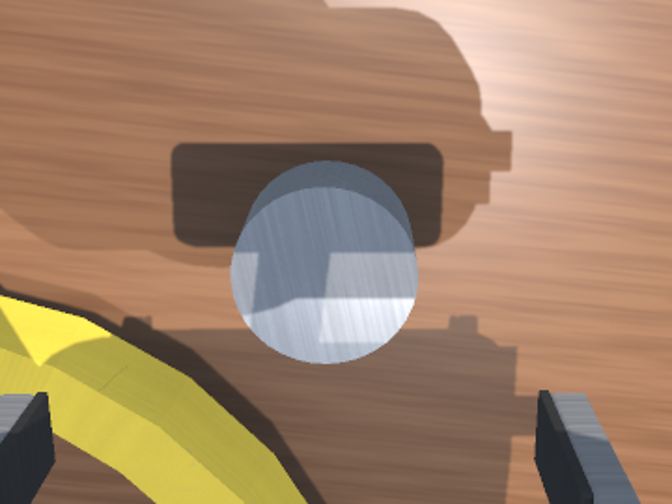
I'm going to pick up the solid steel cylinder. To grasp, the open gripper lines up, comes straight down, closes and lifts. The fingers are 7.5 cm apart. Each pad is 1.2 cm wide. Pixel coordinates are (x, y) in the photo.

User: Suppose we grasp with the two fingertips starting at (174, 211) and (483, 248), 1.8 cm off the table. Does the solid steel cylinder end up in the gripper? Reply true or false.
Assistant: true
